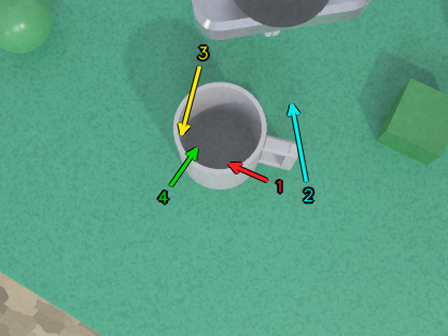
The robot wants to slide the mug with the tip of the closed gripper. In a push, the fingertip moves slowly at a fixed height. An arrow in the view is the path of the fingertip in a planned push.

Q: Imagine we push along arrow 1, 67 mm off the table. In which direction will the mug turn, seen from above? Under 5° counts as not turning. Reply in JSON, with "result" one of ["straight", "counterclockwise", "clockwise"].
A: {"result": "clockwise"}

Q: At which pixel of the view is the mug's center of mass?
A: (227, 142)

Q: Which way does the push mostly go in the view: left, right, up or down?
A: left
